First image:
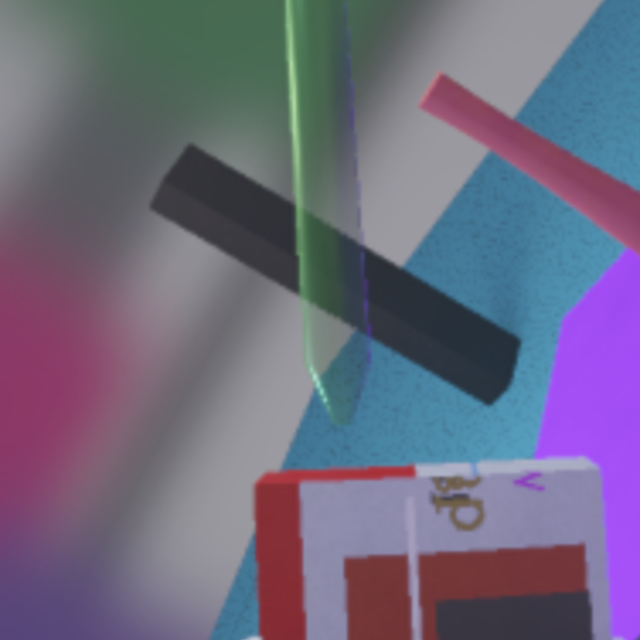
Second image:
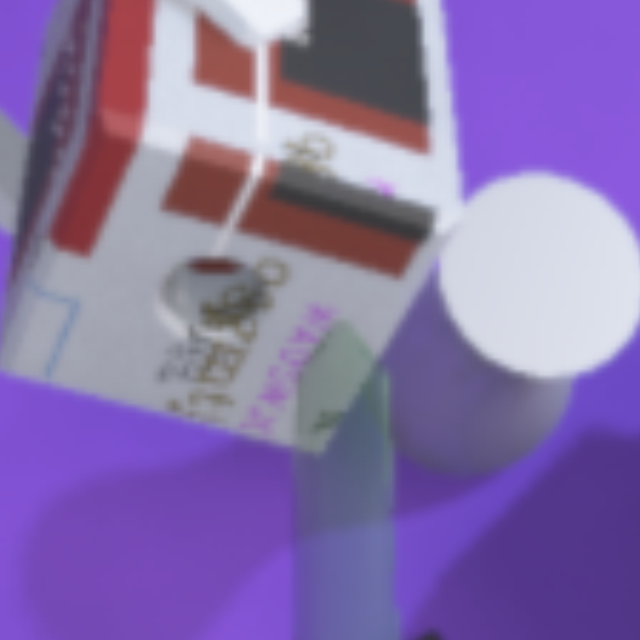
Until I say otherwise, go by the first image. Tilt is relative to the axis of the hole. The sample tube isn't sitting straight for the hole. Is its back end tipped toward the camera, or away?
Toward

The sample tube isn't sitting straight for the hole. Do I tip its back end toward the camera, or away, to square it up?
Away

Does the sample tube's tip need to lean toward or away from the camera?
It needs to lean toward the camera.

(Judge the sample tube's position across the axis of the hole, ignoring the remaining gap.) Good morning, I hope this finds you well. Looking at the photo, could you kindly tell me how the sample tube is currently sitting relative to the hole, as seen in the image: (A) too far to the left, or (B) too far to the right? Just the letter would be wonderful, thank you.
A

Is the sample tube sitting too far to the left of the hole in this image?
Yes

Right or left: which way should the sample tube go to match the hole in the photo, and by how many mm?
Right, 9 mm

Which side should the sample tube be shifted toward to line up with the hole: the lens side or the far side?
the lens side

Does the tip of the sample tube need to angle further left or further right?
Further left

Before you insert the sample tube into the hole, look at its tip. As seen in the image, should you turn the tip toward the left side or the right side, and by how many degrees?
The left side, 1.5 degrees
